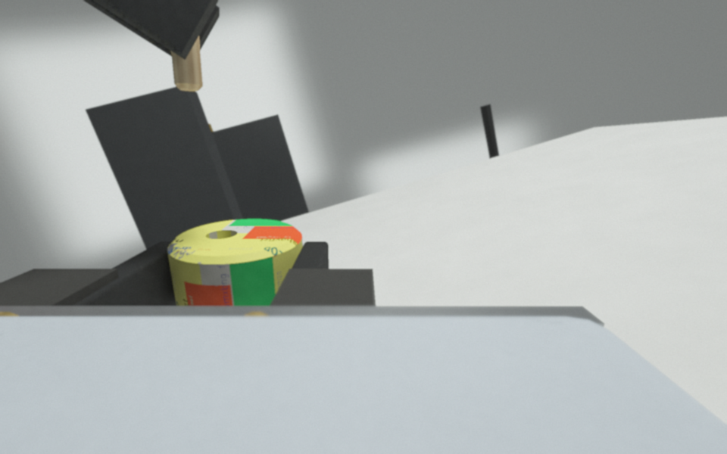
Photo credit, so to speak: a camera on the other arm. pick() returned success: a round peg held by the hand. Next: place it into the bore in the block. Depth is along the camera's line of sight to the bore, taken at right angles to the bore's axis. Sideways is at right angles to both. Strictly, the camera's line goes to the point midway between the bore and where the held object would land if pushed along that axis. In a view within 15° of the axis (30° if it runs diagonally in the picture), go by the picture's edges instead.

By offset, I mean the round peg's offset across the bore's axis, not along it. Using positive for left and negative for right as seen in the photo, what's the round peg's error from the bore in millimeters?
+3.3 mm

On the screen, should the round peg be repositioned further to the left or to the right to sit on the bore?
It should be repositioned further to the right.
